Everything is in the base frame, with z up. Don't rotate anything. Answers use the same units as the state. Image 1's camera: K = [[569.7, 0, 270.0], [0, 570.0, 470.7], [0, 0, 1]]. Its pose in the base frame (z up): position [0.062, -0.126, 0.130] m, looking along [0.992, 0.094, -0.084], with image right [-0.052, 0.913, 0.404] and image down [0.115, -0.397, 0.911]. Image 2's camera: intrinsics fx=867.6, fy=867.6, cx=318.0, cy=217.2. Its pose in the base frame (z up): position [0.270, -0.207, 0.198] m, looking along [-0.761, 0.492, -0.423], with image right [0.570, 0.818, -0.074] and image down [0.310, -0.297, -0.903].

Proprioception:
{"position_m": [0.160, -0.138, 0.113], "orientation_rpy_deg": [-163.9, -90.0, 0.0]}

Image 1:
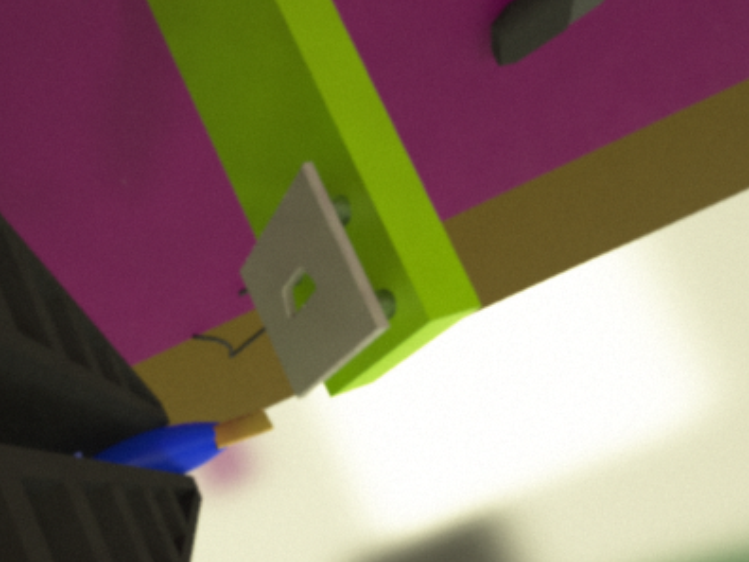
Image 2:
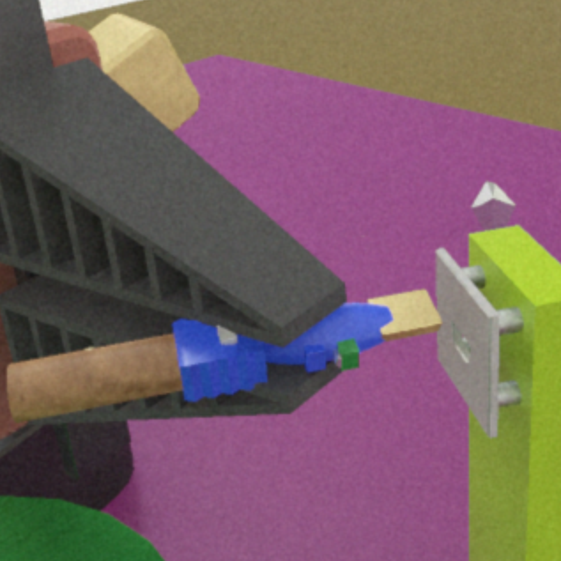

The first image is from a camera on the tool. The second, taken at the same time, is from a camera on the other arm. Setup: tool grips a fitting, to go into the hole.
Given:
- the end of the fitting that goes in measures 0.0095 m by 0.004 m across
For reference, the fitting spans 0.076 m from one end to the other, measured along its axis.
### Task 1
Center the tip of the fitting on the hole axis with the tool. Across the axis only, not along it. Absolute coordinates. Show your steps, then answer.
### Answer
Now at [0.160, -0.138, 0.113]
Move by [-0.012, 0.005, -0.017]
x: 0.160 - 0.012 = 0.148
y: -0.138 + 0.005 = -0.133
z: 0.113 - 0.017 = 0.096
So: [0.148, -0.133, 0.096]

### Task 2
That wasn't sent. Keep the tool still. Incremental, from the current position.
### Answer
[0.000, 0.000, 0.000]

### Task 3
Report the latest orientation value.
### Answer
[-163.9, -90.0, 0.0]
